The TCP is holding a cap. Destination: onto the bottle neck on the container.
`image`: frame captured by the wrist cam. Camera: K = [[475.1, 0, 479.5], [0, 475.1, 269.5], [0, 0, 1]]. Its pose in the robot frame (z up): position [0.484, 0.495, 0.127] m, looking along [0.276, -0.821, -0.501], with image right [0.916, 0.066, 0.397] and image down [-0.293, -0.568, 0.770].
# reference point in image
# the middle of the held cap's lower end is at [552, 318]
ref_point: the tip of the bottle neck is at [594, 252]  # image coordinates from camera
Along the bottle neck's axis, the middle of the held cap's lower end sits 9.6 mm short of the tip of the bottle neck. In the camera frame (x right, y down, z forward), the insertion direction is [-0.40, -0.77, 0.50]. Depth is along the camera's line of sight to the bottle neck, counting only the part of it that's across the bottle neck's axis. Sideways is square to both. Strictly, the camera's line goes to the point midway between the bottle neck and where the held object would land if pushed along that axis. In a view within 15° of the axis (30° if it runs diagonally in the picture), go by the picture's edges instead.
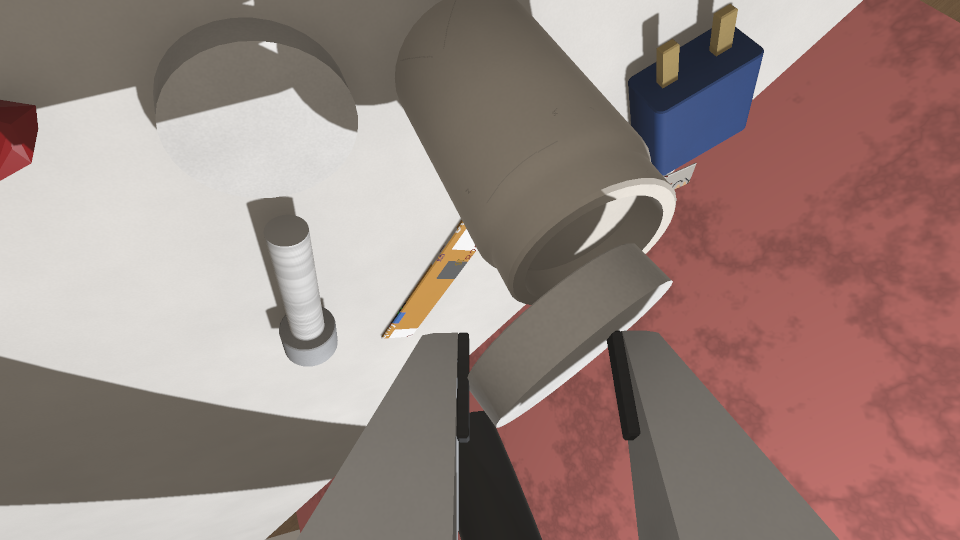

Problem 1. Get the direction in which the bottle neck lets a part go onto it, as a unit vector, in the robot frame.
[0.00, 0.00, -1.00]
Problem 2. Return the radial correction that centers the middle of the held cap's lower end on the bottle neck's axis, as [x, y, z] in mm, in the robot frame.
[15.1, 6.5, 0.0]
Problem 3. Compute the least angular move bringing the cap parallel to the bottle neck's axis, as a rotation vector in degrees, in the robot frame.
[-5, -14, 0]
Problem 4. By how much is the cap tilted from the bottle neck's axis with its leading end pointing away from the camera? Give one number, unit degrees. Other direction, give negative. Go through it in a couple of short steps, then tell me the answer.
If it were straight, the cap would be seen about 69° from end-on
It's seen about 80° from end-on
Its rear end leans 80 - 69 = 11° further from the camera, so its leading end points nearer to the camera
Final answer: -11
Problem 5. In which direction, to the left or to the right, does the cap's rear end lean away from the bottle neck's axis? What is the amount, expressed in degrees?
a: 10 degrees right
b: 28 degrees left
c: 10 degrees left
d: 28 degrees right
a
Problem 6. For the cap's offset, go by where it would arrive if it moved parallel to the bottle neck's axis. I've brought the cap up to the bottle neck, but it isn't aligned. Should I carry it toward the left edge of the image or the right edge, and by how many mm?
The right edge, 16.4 mm
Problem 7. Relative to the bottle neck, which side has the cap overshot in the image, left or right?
Left
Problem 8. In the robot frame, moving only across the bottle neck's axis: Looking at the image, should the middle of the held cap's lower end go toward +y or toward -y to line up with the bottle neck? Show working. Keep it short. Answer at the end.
Move to the right ≈ 16.4 mm, along [0.88, 0.48, 0.00]
Move further from the camera ≈ 1.5 mm, along [0.48, -0.88, 0.00]
y: 16.4 × 0.48 + 1.5 × -0.88 = 6.6 mm
Final answer: +y
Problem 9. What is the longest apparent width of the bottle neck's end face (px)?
186 px
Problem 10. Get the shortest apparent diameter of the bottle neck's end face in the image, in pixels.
78 px
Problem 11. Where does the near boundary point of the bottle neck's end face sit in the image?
[575, 210]
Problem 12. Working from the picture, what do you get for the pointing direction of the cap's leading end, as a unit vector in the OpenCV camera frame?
[-0.60, -0.72, 0.35]
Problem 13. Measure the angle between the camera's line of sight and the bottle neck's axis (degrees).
65 degrees
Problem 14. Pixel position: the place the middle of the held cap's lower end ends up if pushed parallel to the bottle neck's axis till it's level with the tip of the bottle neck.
[533, 286]
